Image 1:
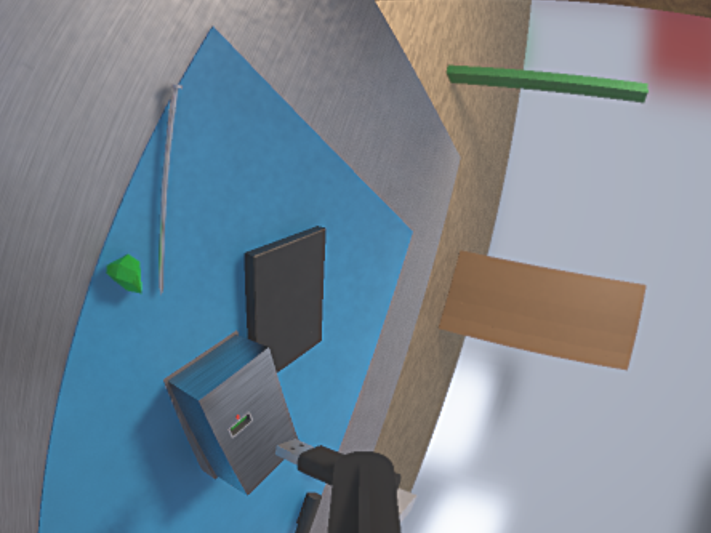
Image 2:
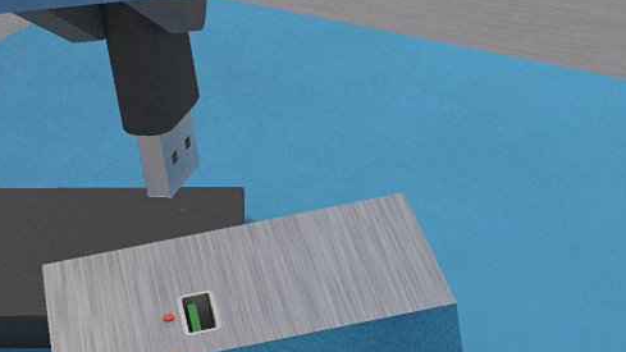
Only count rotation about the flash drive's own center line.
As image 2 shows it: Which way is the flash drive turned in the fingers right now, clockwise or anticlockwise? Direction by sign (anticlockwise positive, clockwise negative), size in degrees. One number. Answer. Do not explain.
-16.5
